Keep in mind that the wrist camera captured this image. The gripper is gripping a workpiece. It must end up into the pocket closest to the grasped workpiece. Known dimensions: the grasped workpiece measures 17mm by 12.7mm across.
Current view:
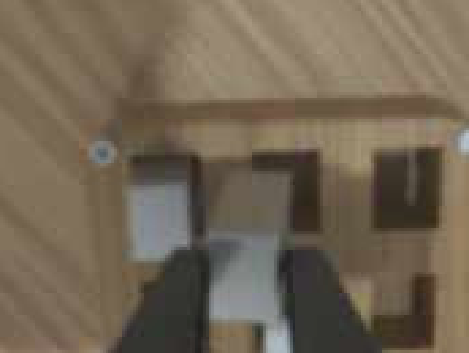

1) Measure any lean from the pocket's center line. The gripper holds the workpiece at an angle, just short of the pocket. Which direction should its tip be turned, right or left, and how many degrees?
Left, 6 degrees
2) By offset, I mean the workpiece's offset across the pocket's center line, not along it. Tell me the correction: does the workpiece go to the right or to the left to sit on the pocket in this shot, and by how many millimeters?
To the right, 6 millimeters
